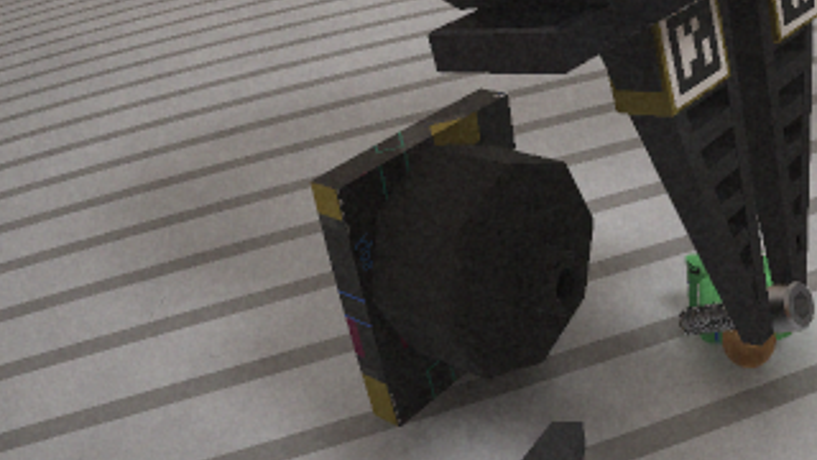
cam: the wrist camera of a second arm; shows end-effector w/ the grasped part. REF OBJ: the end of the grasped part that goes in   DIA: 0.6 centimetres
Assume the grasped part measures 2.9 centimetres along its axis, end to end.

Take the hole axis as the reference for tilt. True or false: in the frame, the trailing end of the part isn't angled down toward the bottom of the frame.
True
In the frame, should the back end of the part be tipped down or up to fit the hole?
down
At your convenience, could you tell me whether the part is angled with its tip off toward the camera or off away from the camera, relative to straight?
Away
